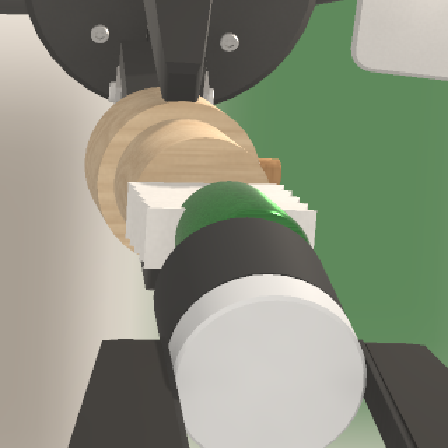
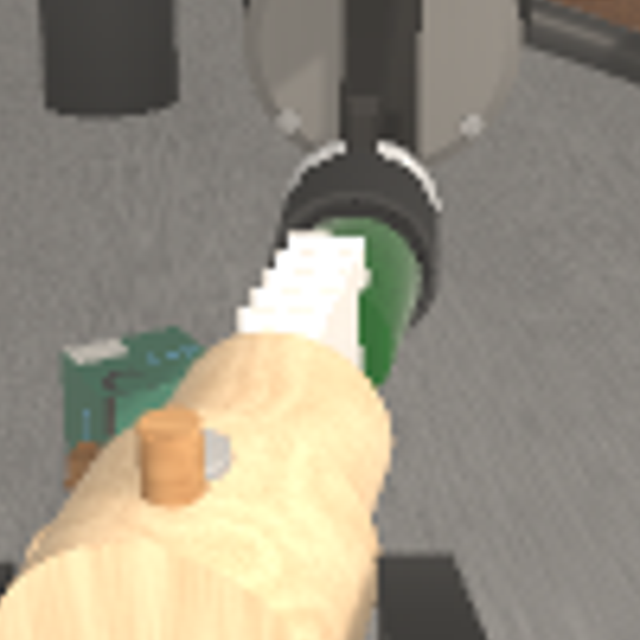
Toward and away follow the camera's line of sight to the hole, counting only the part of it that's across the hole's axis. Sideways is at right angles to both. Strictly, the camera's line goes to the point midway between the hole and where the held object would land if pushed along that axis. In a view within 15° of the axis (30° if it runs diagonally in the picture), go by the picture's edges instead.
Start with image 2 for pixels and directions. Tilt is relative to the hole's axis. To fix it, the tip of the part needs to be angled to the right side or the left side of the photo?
It needs to be angled to the left side.
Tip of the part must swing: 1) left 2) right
1
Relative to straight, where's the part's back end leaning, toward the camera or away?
It's leaning away from the camera.
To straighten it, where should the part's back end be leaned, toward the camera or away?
It should be leaned toward the camera.
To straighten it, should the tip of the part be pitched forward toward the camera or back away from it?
The tip should be pitched back away from the camera.
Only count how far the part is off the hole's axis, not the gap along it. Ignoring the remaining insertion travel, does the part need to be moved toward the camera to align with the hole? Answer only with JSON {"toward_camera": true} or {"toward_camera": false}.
{"toward_camera": false}
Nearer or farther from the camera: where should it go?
farther
